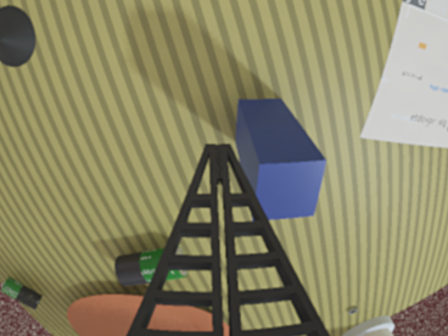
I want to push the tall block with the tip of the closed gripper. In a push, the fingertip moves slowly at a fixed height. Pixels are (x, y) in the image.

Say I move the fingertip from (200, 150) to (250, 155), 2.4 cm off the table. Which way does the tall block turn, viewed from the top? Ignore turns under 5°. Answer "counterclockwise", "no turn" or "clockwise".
counterclockwise
